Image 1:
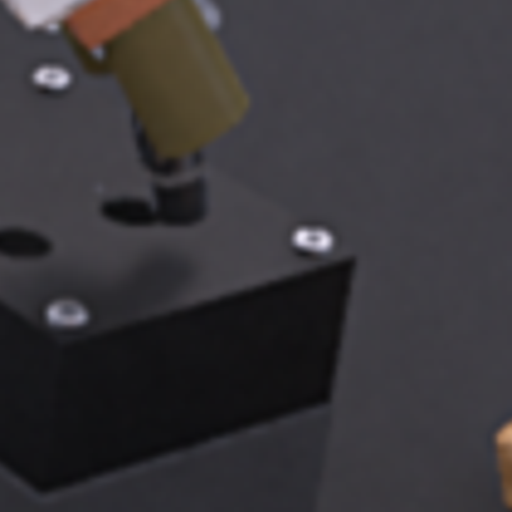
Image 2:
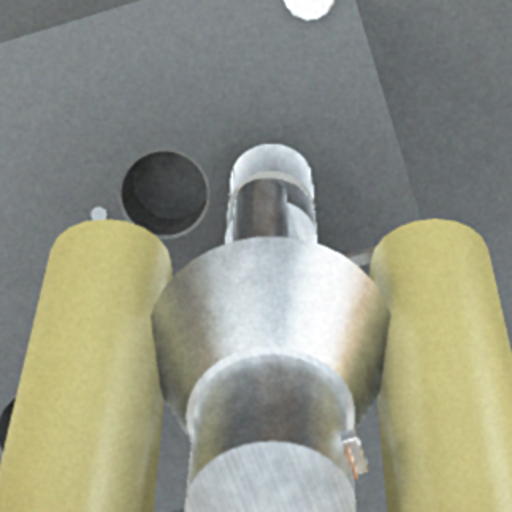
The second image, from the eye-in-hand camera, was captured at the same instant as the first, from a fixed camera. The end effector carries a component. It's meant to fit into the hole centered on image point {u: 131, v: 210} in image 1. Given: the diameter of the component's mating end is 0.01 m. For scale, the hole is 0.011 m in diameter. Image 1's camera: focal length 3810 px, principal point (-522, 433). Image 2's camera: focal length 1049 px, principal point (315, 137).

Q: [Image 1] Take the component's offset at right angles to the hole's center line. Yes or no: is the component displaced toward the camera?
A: Yes
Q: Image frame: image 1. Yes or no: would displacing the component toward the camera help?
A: No
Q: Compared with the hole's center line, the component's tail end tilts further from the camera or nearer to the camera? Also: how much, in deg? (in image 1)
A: nearer, 6.9 deg
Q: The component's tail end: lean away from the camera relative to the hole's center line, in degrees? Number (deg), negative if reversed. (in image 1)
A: -6.9
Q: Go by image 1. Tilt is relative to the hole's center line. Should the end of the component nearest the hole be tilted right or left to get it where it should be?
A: left
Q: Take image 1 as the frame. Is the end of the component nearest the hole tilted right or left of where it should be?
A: right
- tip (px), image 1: (182, 212)
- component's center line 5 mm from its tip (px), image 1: (178, 187)
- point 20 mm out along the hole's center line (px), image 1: (146, 107)
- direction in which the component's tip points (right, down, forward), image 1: [0.24, 0.80, 0.55]
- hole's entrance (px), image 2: (164, 194)
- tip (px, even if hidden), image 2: (271, 179)
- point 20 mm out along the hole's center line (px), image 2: (148, 220)
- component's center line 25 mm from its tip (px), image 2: (271, 282)
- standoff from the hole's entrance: 7 mm
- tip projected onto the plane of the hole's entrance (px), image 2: (270, 172)
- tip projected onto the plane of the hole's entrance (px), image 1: (177, 246)
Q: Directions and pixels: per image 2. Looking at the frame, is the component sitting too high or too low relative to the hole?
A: Too high
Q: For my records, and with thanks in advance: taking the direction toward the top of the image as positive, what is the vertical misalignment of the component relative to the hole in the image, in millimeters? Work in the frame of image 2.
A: +3 mm
